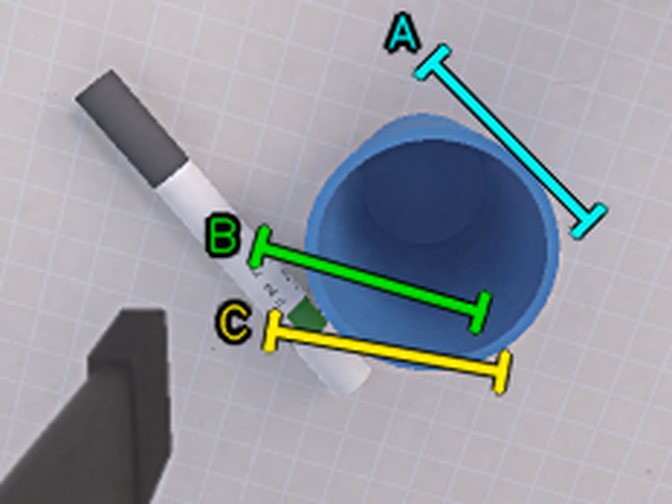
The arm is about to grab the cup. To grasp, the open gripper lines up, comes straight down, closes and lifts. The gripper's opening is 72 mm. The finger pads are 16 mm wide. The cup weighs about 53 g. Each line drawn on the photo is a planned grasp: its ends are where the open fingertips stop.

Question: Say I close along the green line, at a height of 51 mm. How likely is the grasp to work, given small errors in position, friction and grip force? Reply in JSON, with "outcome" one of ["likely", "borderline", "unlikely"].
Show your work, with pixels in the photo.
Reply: Open fingertips: [259, 246] and [480, 312]
Way in: a finger hits the cup at [495, 340].
Answer: {"outcome": "unlikely"}
